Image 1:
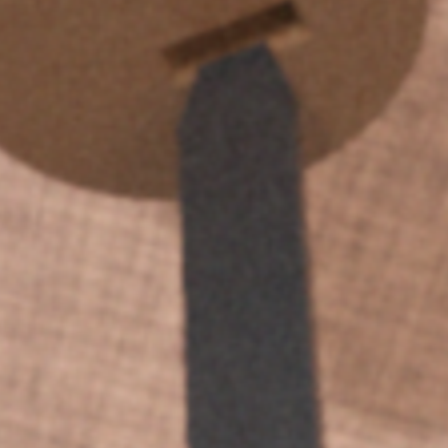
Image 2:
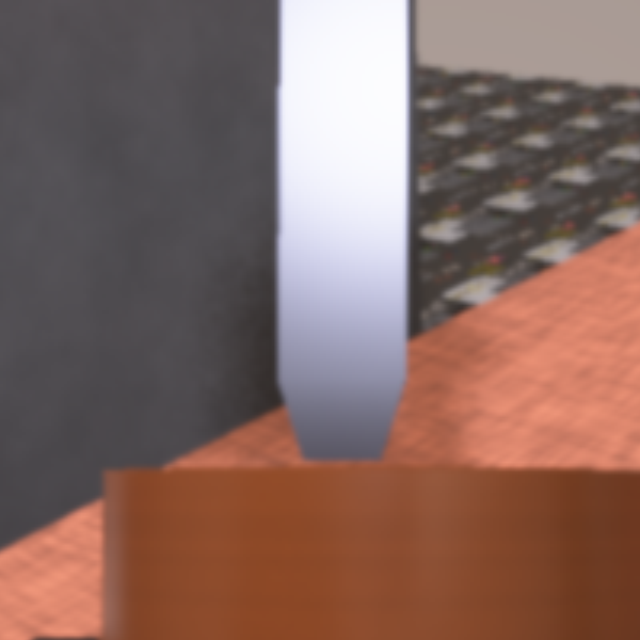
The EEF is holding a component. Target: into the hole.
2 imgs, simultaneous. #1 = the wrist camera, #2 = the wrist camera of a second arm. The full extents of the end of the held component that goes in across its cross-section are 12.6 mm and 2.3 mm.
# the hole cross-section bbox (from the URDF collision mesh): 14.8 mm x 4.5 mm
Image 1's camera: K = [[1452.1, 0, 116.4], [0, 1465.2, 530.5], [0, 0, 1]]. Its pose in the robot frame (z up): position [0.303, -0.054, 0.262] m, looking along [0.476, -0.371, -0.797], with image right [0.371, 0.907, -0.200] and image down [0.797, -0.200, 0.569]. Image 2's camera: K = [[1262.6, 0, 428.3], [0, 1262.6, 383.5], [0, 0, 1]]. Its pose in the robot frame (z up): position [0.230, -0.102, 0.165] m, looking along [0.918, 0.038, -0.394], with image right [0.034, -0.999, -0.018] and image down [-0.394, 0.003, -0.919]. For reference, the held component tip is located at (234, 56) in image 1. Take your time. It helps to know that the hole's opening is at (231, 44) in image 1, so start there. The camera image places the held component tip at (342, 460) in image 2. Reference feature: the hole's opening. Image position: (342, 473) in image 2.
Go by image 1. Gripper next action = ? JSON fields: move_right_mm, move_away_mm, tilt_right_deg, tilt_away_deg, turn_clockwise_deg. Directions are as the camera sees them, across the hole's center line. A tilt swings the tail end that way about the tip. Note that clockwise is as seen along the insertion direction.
{"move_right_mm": -0.2, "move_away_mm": -0.5, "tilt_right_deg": 0, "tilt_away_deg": 0, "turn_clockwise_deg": 0}
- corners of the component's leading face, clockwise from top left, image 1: (198, 65), (266, 39), (270, 47), (203, 72)
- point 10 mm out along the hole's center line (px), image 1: (235, 115)
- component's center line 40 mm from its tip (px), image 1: (250, 374)
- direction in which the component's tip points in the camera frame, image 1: [0.00, -0.88, 0.48]
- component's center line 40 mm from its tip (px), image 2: (344, 65)
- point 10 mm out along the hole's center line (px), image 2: (342, 372)
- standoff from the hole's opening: 1.3 mm
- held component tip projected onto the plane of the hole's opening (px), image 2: (342, 473)
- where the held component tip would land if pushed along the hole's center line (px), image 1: (233, 47)
